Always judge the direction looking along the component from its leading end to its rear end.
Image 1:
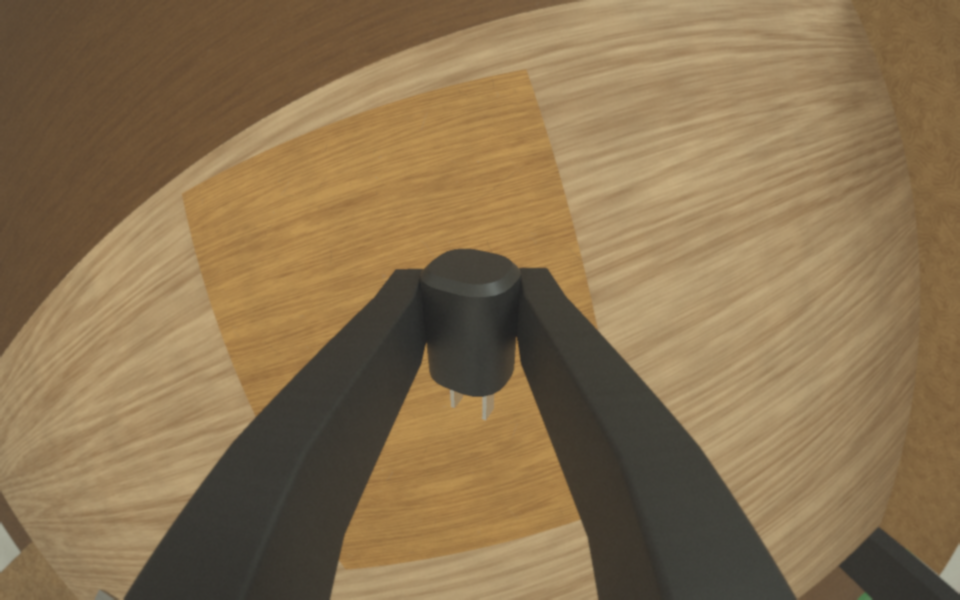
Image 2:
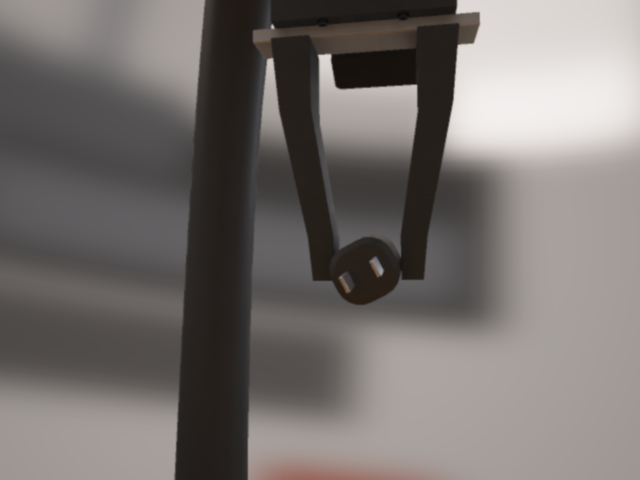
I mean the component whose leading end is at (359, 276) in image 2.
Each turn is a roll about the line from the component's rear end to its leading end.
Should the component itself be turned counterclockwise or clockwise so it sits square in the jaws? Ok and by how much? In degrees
27° clockwise
